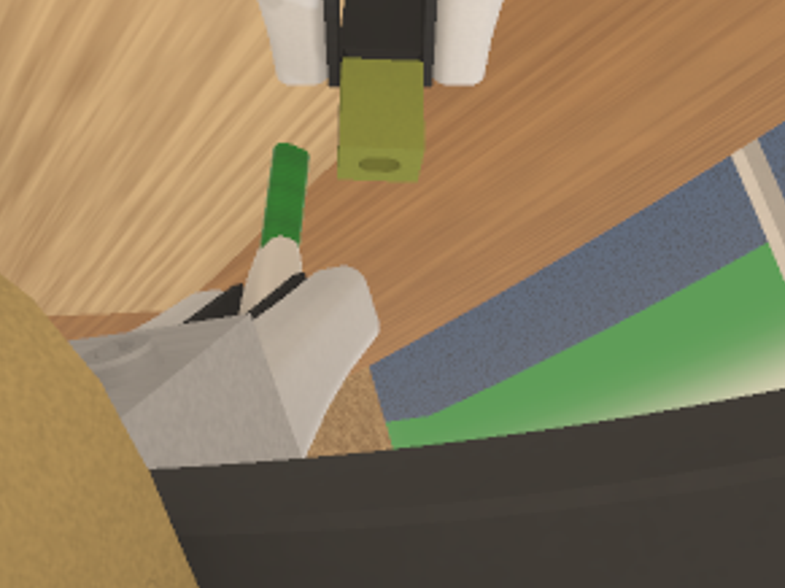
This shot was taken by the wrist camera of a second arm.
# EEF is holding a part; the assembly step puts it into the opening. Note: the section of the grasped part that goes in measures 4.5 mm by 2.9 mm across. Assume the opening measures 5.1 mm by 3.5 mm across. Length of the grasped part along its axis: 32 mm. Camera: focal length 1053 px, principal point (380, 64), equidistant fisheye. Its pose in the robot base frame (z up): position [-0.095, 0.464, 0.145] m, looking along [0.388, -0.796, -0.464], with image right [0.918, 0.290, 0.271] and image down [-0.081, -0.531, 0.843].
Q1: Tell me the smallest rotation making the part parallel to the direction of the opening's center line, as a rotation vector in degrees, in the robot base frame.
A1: [-1, 3, 0]
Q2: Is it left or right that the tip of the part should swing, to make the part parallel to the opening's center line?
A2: left
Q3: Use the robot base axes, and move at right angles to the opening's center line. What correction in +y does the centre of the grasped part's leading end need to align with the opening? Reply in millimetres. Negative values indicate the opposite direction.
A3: -2
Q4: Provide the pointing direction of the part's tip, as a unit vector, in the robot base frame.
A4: [0.35, 0.01, -0.94]
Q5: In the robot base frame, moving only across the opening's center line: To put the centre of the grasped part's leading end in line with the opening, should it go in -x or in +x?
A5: +x
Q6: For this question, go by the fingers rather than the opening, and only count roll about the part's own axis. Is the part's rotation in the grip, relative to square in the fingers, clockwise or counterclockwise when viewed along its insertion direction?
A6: Counterclockwise
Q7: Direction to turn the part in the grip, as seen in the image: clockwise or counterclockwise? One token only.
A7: clockwise
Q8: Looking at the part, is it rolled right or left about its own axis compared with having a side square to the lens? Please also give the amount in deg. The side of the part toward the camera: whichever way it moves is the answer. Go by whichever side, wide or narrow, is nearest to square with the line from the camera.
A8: Hard to tell from this view: somewhere between 2° right and 35° right. A closer look or another angle would help.
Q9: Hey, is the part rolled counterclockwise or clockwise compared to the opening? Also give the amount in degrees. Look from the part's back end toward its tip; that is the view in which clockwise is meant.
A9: Hard to tell from this view: probably between 38° clockwise and 6° clockwise. I'd look again from closer, or from another side.
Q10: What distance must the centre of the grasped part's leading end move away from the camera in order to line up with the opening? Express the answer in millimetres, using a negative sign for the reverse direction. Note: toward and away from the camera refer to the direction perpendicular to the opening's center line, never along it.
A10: +5
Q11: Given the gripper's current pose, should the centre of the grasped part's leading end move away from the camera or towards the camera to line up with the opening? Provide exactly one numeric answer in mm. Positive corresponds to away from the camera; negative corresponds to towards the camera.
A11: +5
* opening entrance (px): (379, 165)
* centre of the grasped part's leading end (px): (291, 151)
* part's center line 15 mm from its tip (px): (276, 272)
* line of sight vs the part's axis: 61°
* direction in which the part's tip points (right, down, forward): [0.07, -0.83, 0.56]
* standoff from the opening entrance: 1 mm
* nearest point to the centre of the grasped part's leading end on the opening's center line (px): (379, 173)
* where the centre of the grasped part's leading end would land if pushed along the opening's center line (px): (292, 142)
